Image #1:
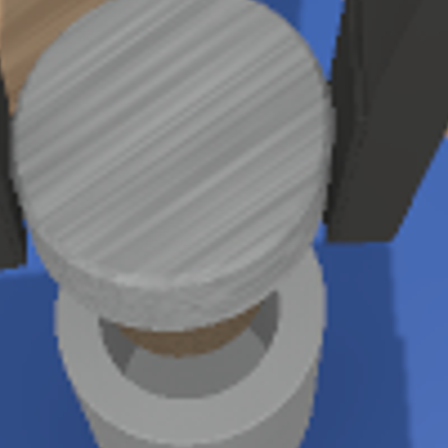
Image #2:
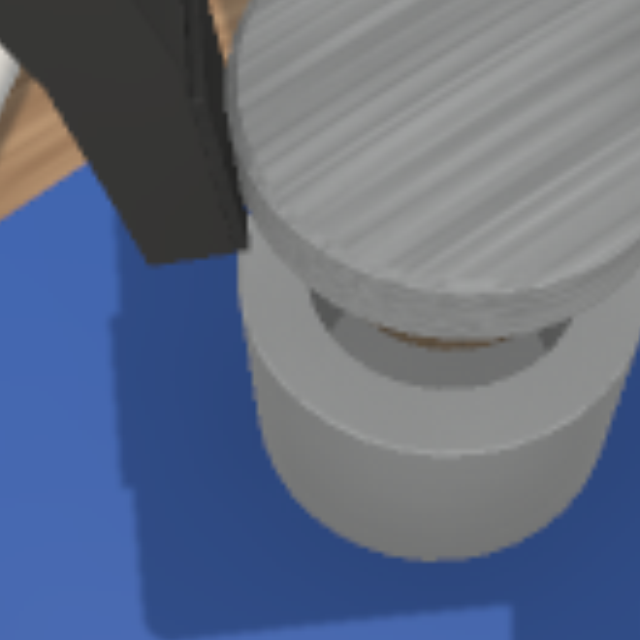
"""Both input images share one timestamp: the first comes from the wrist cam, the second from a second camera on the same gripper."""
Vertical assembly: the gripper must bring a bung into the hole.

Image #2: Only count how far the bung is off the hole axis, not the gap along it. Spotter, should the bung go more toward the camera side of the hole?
No
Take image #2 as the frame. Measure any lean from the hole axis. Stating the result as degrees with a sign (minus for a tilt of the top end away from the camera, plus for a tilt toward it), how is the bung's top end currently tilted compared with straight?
+4°
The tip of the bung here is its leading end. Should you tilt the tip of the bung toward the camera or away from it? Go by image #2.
toward
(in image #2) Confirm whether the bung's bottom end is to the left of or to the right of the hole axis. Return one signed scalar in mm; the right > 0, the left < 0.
0
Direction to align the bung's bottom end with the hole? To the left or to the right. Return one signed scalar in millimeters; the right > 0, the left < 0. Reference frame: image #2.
0
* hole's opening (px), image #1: (188, 310)
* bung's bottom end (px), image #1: (184, 278)
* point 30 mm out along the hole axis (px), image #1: (173, 198)
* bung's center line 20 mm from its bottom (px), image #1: (174, 191)
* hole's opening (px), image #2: (445, 264)
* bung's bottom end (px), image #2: (450, 235)
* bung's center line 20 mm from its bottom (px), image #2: (460, 140)
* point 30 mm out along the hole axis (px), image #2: (459, 106)
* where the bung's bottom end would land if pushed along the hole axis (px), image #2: (446, 272)
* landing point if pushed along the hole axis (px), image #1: (187, 304)
